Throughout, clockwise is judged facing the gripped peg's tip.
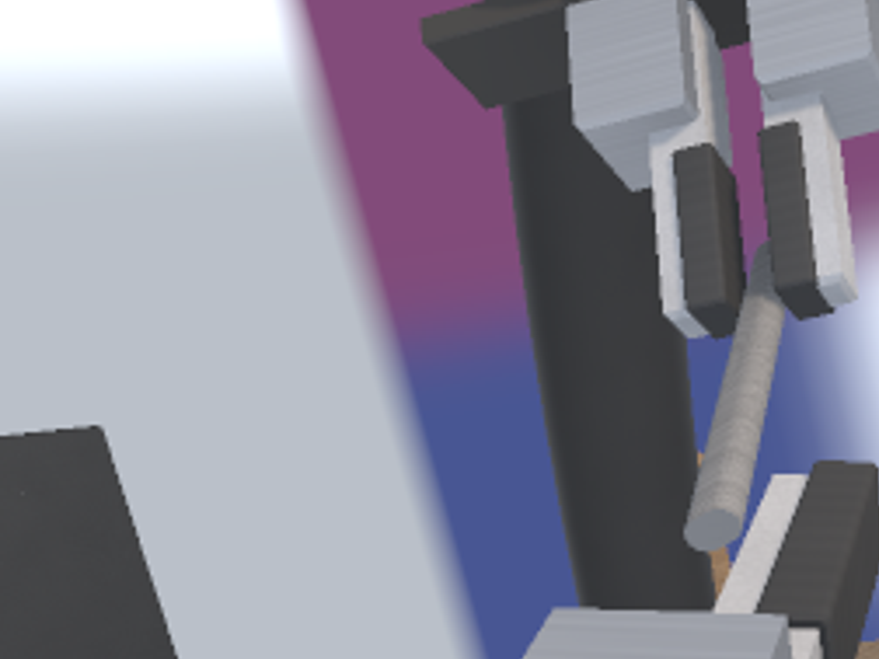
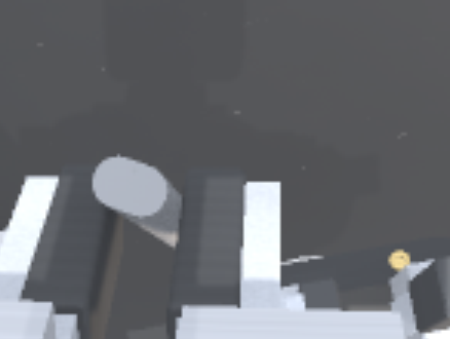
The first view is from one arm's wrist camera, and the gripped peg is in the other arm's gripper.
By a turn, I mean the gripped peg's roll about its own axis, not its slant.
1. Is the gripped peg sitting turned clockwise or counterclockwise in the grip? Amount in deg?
19° counterclockwise
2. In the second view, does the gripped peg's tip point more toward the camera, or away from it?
Away
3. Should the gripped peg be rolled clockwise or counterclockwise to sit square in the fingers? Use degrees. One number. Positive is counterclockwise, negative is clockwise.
-19
